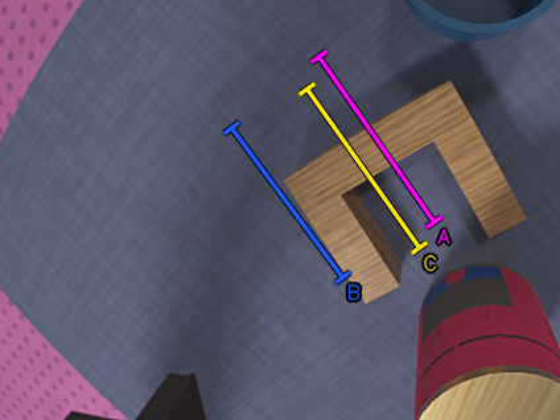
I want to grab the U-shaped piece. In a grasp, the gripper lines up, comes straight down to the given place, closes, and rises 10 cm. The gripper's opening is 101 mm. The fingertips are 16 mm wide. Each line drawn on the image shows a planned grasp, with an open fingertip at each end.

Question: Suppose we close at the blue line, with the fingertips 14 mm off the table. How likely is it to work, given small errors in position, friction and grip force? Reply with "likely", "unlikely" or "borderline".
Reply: unlikely
